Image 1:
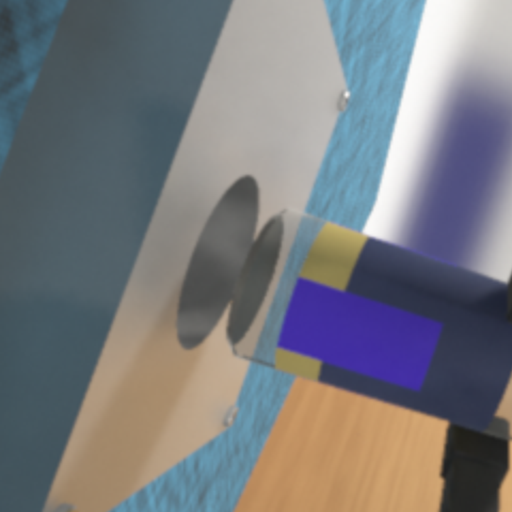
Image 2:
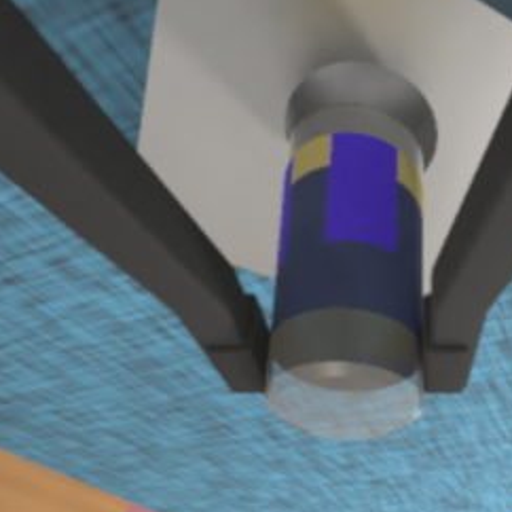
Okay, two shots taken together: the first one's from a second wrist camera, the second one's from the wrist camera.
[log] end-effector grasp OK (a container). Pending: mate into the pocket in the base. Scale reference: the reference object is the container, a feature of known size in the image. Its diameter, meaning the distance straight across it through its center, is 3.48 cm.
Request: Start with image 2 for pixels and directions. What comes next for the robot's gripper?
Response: It's lined up and straight, so push it straight in.

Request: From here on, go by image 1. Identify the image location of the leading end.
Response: (256, 279)

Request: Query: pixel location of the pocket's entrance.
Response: (222, 262)

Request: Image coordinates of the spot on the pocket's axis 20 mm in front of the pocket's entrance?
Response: (312, 292)

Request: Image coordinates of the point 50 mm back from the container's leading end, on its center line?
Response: (470, 348)

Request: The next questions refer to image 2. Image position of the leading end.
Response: (355, 160)

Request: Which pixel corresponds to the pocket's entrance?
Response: (361, 137)

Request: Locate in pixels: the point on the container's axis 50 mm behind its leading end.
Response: (348, 325)

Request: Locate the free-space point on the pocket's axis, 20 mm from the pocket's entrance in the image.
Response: (359, 197)

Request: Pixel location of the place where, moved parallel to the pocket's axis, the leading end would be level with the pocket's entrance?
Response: (356, 137)

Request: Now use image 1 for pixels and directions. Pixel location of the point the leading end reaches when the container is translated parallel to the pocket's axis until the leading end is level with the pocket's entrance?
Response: (221, 267)
